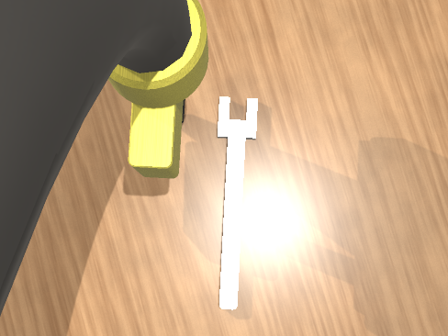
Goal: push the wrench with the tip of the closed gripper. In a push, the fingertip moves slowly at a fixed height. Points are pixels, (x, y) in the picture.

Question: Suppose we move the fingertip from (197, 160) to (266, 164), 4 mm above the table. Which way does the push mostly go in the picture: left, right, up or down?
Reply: right

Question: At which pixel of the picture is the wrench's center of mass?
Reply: (233, 192)

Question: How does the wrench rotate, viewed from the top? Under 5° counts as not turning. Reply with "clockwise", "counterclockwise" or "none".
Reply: clockwise
